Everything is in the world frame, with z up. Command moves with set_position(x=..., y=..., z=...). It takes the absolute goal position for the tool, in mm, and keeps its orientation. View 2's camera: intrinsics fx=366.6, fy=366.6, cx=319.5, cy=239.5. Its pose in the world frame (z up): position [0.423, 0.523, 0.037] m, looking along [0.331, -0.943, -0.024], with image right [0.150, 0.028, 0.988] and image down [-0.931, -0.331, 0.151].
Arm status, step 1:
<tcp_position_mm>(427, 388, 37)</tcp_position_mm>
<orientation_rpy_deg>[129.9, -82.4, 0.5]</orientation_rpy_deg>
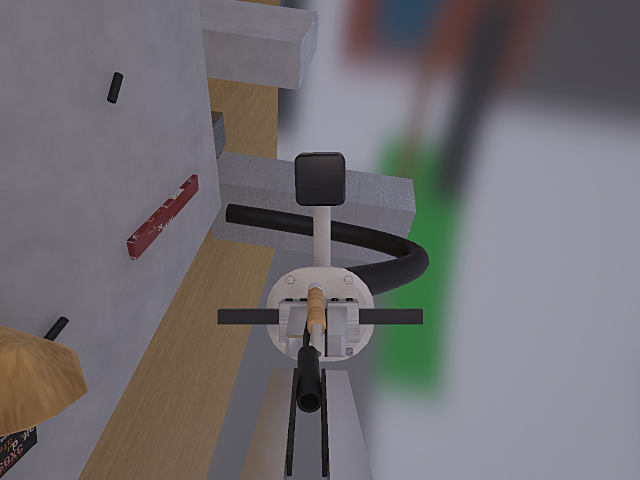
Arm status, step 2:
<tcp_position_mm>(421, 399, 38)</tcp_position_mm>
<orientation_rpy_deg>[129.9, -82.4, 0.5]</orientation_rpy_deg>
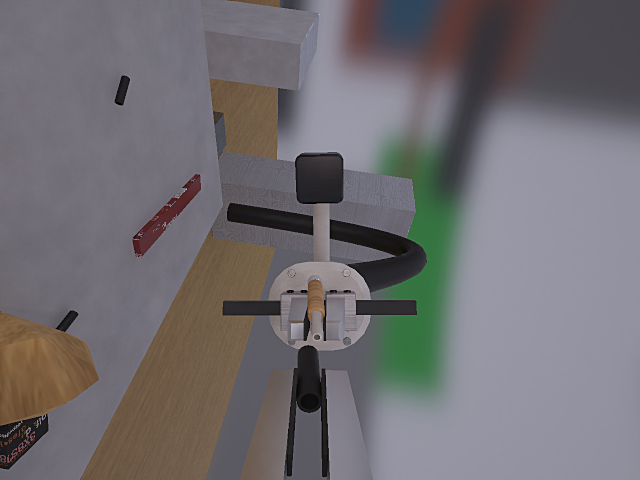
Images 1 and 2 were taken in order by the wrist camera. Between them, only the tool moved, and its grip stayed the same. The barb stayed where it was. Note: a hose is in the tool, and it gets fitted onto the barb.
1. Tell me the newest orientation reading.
[129.9, -82.4, 0.5]
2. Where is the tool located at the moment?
(421, 399, 38)
